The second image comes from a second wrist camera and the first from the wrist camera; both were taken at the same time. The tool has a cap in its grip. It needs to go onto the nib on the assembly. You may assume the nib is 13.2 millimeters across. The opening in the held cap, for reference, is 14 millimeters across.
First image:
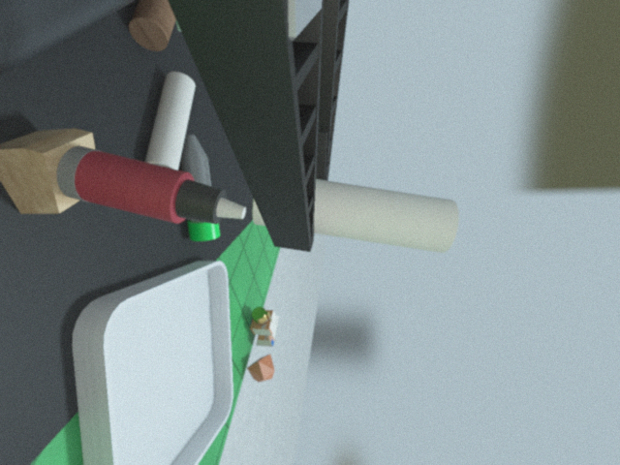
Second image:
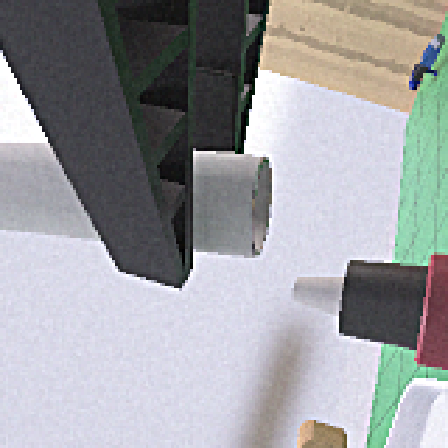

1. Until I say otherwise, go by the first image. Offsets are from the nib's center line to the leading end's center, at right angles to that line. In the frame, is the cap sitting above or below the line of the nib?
Above
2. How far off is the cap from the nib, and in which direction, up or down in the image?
5.8 mm up
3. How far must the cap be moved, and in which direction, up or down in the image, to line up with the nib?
5.8 mm down
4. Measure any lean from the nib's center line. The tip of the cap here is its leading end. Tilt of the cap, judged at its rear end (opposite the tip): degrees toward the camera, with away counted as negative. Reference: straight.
-2°
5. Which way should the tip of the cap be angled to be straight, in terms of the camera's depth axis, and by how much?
Away from the camera, 2°
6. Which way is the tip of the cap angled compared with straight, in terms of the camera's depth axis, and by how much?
Toward the camera, 2°
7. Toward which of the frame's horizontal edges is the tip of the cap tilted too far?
Toward the bottom edge
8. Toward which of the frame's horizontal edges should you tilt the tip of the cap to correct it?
Toward the top edge
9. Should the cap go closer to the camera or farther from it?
Farther
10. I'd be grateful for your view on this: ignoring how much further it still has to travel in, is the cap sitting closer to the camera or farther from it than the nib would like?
closer
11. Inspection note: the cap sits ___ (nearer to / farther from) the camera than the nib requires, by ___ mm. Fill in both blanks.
Nearer to, 11.8 mm
